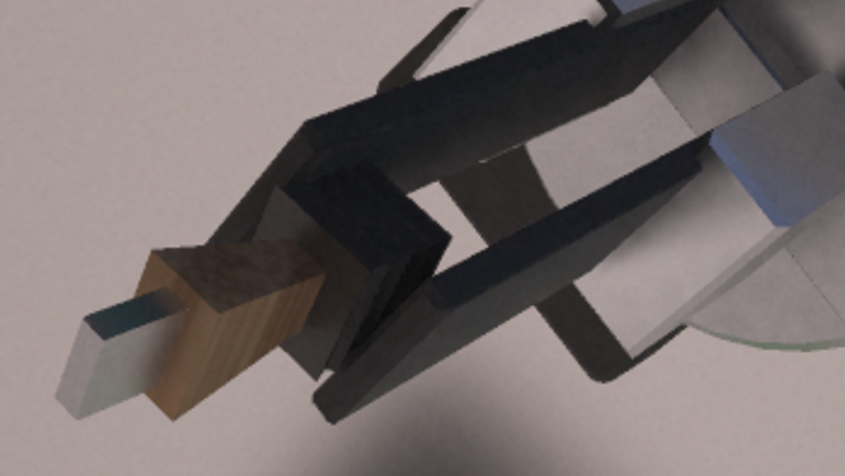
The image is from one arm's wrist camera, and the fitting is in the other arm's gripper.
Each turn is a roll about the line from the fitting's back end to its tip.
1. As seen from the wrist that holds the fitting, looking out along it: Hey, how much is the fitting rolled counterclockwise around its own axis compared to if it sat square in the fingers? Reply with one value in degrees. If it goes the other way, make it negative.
-15
